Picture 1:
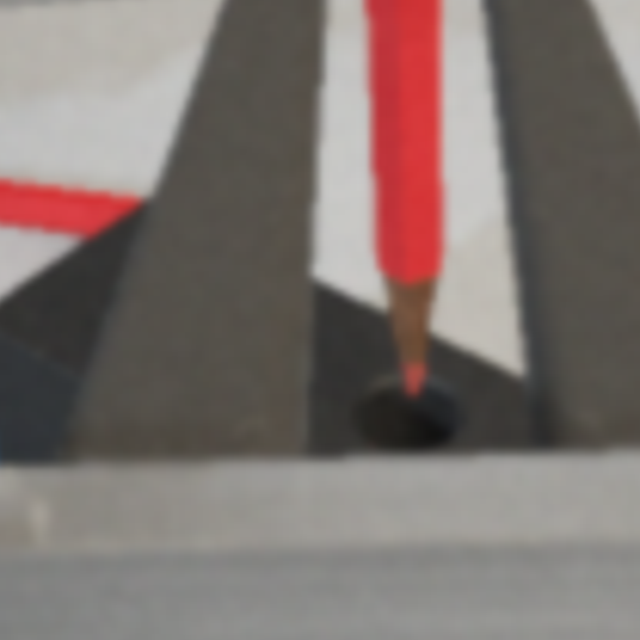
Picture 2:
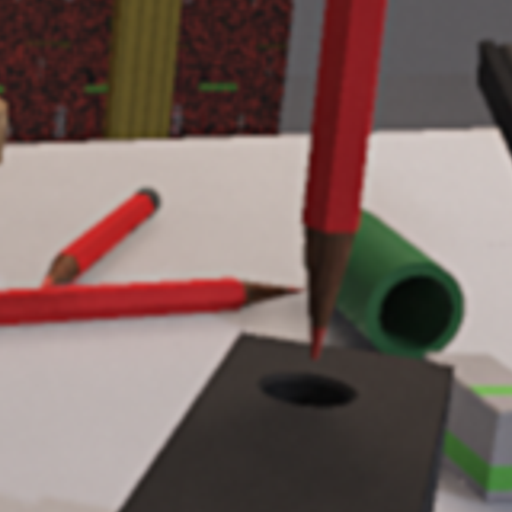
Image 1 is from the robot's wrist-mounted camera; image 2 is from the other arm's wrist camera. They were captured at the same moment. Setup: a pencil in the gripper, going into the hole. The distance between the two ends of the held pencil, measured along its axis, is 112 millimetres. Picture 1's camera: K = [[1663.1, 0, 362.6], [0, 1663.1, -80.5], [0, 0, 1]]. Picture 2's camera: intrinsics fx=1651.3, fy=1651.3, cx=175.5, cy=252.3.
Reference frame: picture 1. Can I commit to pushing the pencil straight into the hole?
Yes. It's lined up and straight, so slide it straight in.
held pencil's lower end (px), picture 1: [413, 390]
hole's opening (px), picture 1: [408, 412]
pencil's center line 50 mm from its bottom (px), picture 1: [404, 52]
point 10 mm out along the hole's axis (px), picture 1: [406, 352]
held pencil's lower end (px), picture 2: [314, 358]
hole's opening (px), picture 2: [307, 389]
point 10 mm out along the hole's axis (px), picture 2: [314, 325]
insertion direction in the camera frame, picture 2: [-0.09, 0.96, 0.26]
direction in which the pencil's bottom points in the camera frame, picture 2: [-0.09, 0.96, 0.26]
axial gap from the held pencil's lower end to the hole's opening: 5 mm
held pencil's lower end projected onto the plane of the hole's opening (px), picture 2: [310, 387]
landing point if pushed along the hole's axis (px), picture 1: [414, 418]
